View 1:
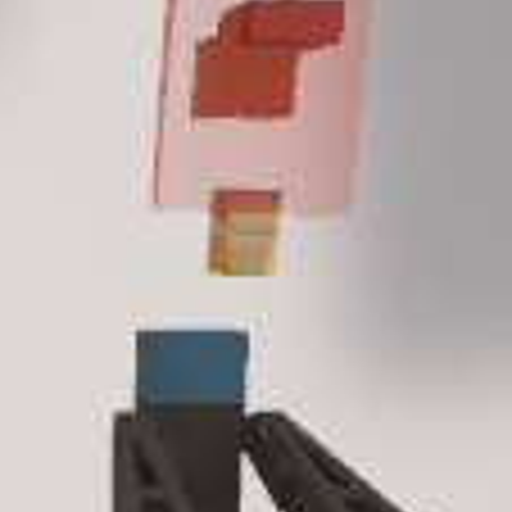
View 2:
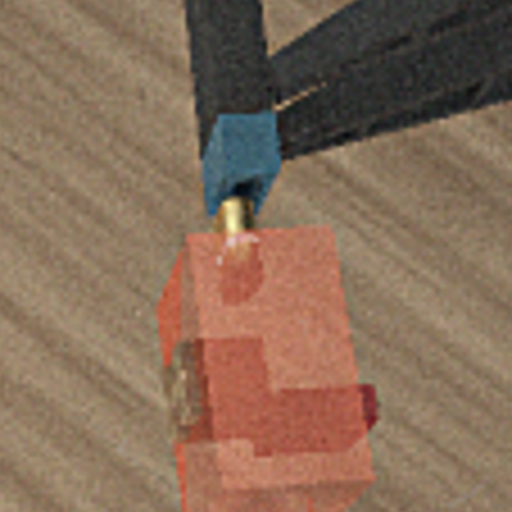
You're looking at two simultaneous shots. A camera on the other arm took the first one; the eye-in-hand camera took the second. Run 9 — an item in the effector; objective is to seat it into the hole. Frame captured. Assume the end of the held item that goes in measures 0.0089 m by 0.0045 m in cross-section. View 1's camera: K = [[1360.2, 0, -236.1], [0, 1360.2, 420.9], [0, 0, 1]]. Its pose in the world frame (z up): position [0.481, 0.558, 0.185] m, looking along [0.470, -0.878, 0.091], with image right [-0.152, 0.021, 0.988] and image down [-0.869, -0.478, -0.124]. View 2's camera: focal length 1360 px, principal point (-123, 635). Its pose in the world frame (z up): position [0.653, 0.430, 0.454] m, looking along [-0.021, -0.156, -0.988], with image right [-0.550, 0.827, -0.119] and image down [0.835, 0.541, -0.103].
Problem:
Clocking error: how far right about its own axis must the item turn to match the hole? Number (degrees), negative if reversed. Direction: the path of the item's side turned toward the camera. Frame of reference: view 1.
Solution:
+1
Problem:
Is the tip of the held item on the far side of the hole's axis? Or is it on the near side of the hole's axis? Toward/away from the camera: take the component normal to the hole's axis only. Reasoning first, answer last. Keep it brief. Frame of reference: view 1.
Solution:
View 1: leading end at (240, 274), hole at (192, 329)
View 2: leading end at (231, 214), hole at (243, 196)
Let g be the gap along the axis, d the offset away from view 1's camera, and s the offset to the right in view 1
s ≈ 5.7 mm
In view 1 it looks 7.4 mm out along the axis: 1.0 g + 0.07 d = 7.4
In view 2 it looks -1.8 mm across the axis (right is positive): -0.82 d + 0.58 s = -1.8
Solving: g = 7.0 mm, d = 6.2 mm
Answer: far side
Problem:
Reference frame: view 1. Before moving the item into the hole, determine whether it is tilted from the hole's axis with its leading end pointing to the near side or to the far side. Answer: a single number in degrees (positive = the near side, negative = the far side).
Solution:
-1
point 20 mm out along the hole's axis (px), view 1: (198, 174)
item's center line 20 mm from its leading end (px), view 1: (253, 121)
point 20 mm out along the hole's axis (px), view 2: (257, 324)
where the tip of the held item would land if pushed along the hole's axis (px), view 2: (226, 169)
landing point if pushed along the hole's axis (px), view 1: (237, 327)
